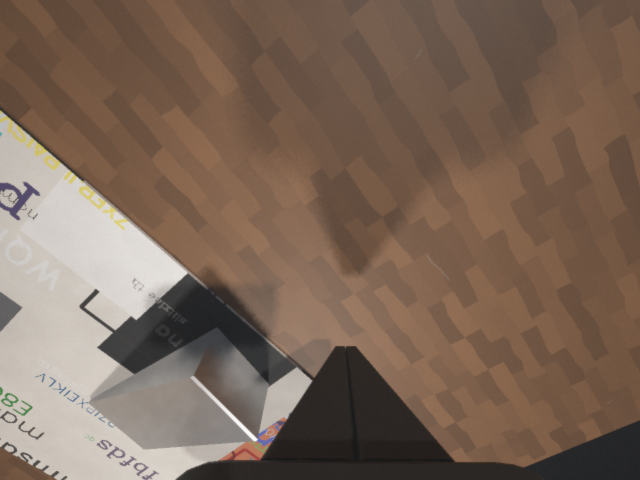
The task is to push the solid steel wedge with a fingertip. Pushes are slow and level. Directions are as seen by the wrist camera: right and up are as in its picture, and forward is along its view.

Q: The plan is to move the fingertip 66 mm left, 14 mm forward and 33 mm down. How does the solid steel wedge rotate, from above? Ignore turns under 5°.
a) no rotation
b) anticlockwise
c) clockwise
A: a

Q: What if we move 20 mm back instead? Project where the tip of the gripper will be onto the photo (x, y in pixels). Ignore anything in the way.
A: (348, 373)

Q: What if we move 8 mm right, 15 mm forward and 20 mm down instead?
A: (357, 383)

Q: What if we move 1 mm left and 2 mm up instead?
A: (342, 352)
